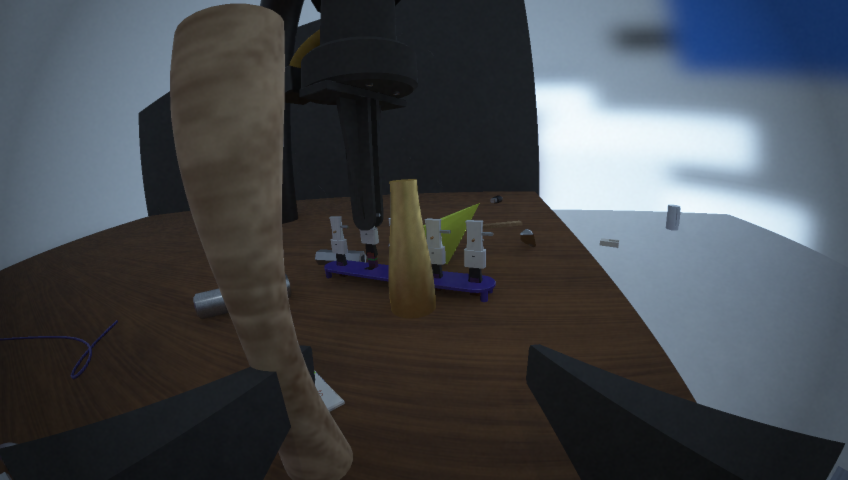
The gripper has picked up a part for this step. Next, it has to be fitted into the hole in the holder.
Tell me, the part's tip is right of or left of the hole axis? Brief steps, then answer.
Tip at (373, 266), hole at (369, 268)
Gap along the axis ≈ 0.3 mm
Pushed straight in, it lands at (373, 267)
Its miss has a component of 4.5 px right
Scale that way ≈ 1.29 px/mm
Offset = 4.5 / 1.29 = 3.5 mm
So: Right
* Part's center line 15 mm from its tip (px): (371, 248)
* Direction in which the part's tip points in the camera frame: [0.07, 0.94, 0.33]
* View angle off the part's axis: 67°
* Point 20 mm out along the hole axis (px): (366, 243)
